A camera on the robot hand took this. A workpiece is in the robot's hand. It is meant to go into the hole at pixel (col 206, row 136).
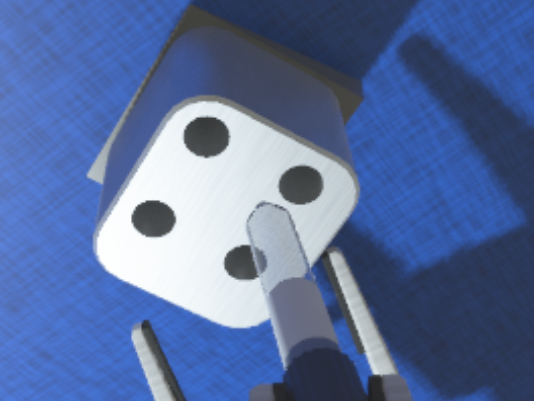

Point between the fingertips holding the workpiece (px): x=326, y=388
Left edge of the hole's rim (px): x=183, y=137
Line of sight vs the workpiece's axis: 29°
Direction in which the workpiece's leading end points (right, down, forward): [-0.15, -0.39, 0.91]
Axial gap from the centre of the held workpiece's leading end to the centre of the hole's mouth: 38.9 mm
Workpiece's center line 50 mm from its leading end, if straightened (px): x=276, y=367
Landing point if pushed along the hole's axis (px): x=255, y=119
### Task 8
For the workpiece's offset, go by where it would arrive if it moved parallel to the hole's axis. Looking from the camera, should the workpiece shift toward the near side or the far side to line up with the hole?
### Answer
Far side
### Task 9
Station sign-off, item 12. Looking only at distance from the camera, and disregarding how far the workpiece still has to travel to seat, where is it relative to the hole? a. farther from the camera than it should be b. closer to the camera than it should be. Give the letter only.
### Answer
b
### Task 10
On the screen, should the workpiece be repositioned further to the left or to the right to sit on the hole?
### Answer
It should be repositioned further to the left.
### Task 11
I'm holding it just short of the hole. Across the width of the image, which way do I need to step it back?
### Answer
To the left.
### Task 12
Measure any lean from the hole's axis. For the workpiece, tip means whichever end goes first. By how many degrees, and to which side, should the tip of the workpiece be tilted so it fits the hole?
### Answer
6° to the right
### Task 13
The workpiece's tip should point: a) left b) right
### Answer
b
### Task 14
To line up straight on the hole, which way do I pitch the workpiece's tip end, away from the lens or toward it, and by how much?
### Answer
Toward the lens, 4°
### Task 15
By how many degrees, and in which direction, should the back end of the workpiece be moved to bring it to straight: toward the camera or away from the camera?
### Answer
4°, away from the camera
